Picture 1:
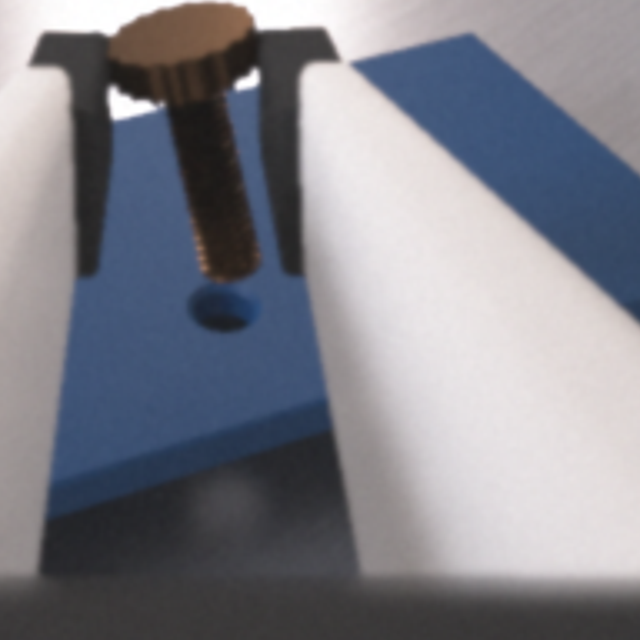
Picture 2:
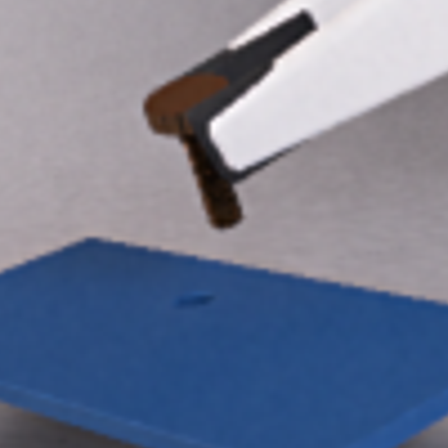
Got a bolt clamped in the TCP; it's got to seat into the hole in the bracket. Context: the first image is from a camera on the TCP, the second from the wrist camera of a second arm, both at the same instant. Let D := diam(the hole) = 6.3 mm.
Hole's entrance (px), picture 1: [223, 306]
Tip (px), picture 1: [232, 267]
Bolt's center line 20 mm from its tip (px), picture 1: [188, 72]
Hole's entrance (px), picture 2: [194, 299]
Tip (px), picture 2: [227, 221]
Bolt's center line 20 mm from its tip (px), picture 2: [193, 117]
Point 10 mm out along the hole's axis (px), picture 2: [181, 243]
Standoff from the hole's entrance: 11.5 mm
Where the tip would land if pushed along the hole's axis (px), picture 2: [241, 284]
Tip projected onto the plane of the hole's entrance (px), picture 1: [234, 366]
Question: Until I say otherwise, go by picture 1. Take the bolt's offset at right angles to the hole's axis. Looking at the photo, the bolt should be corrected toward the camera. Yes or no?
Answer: No
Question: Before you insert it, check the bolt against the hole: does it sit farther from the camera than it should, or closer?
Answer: Closer
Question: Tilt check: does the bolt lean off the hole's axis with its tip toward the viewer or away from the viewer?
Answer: Toward
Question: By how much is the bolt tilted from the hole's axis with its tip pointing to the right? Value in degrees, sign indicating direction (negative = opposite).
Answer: 11
